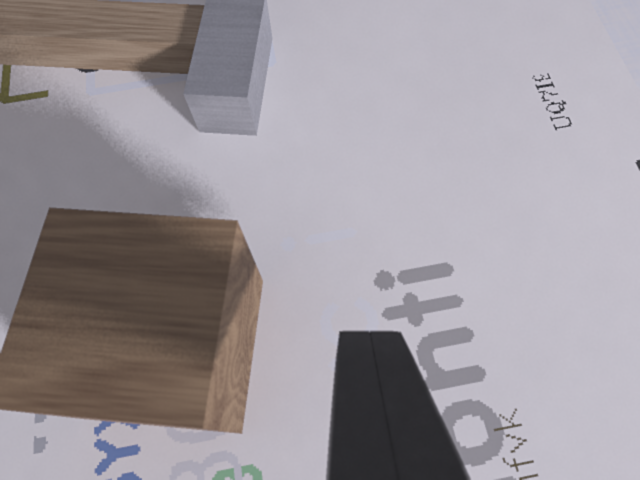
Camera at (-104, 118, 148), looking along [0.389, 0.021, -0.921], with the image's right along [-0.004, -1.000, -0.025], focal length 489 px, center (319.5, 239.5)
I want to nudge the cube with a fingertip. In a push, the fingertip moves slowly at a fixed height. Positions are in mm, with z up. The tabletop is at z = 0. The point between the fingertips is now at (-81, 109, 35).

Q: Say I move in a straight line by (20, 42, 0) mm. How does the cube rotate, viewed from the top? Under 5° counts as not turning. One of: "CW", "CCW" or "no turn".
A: CCW
